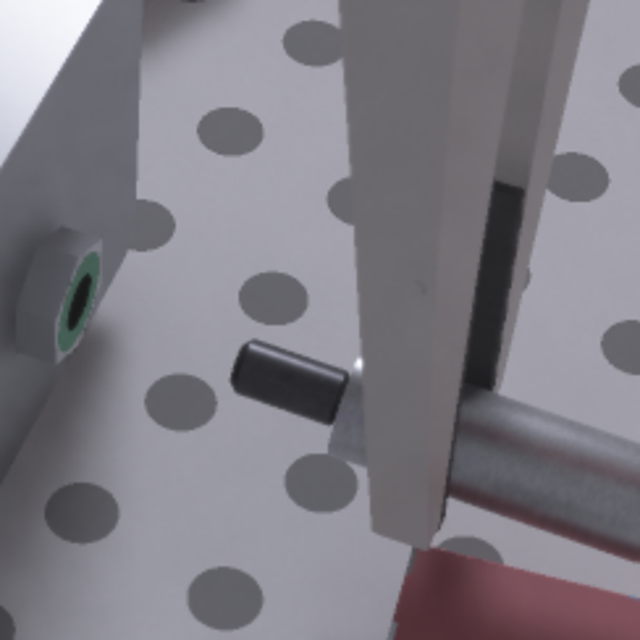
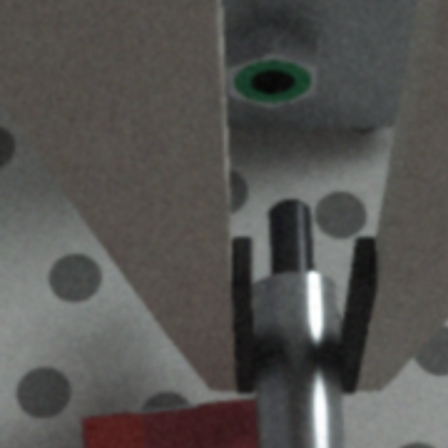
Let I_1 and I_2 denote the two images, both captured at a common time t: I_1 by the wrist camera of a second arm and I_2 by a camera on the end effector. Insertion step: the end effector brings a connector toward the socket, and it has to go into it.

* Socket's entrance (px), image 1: (78, 301)
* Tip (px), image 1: (237, 363)
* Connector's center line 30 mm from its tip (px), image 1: (539, 468)
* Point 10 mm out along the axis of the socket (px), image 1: (177, 334)
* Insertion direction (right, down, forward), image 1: [-0.93, -0.33, 0.17]
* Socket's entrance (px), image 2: (272, 81)
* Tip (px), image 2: (289, 205)
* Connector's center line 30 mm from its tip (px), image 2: (300, 436)
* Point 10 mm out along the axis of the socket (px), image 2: (274, 152)
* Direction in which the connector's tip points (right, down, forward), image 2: [-0.04, -0.97, 0.24]
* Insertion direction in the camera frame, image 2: [-0.02, -0.96, 0.29]
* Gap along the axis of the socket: 15.4 mm
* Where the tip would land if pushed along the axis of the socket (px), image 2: (286, 97)
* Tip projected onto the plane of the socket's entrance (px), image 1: (86, 312)

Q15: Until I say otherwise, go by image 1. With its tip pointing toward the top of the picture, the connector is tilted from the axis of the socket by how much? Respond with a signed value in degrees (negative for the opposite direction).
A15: 1

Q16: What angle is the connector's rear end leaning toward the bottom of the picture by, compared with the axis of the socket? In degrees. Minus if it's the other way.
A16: 1

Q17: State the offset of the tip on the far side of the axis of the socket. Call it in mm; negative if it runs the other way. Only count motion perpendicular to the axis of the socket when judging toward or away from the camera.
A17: 4.0

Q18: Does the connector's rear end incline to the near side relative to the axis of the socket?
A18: No

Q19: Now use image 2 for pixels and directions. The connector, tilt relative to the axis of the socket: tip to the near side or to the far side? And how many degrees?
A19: Near side, 3°

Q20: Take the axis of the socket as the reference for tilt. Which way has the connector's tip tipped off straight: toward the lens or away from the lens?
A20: Toward the lens, by 3°.
